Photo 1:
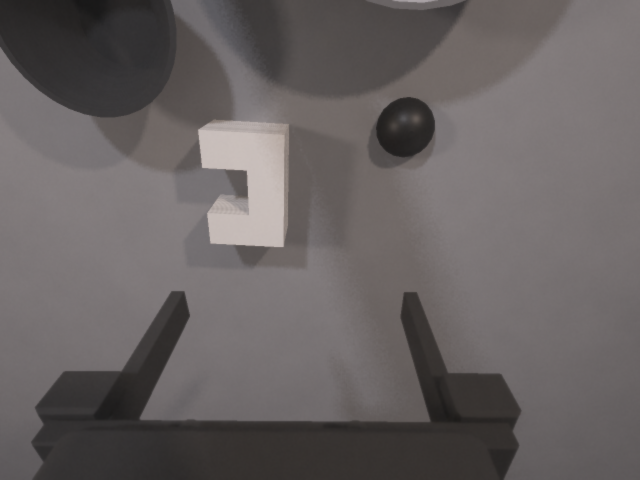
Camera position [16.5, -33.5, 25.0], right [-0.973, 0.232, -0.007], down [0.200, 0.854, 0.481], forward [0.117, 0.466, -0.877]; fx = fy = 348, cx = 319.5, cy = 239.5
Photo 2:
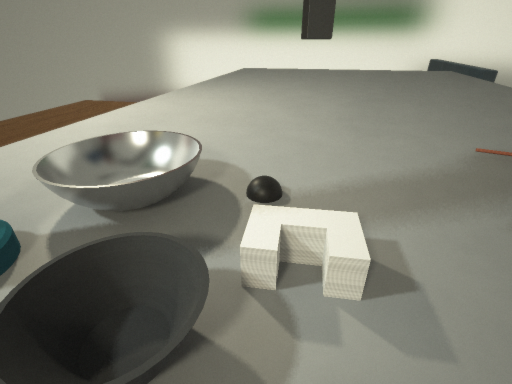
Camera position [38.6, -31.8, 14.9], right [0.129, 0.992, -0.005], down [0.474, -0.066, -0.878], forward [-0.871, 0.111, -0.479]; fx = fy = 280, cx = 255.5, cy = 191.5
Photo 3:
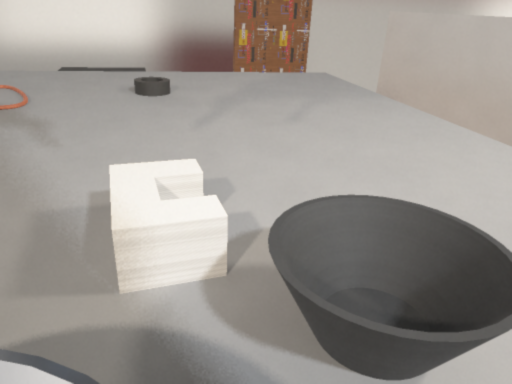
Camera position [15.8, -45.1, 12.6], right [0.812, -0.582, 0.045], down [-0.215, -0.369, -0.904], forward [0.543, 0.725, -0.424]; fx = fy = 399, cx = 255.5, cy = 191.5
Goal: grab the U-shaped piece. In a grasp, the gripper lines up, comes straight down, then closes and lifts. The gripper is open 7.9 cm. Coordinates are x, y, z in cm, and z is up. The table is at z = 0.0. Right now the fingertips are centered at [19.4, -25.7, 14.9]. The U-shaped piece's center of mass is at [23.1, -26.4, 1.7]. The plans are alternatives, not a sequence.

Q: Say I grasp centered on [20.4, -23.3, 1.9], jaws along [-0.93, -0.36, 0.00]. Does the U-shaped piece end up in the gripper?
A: No

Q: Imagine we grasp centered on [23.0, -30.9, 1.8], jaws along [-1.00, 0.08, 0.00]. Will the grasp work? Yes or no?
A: No

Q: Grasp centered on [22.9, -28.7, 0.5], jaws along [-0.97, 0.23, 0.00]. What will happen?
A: It's held firmly, and lifts cleanly.

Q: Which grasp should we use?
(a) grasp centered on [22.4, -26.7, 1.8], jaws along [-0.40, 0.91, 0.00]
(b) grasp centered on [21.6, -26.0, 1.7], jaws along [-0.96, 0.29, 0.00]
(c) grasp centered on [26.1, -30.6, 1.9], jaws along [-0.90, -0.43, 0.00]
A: (b)

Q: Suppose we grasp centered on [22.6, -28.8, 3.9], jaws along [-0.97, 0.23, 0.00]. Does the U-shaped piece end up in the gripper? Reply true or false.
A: false

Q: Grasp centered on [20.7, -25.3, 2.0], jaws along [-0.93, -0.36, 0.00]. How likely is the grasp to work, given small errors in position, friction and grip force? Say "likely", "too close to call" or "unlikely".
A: unlikely

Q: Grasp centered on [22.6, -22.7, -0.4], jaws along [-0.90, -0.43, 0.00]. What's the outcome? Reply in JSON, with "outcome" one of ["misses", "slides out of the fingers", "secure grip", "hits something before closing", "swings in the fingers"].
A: {"outcome": "hits something before closing"}

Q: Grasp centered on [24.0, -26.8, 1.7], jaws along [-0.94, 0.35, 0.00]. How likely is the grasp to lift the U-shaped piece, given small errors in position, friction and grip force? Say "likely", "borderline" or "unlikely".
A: likely

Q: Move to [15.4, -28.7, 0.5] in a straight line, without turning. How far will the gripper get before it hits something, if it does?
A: About 12.1 cm

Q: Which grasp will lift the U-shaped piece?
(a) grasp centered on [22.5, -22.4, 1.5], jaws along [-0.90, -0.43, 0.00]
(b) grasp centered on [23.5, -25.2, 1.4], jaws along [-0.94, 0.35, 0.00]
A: (b)
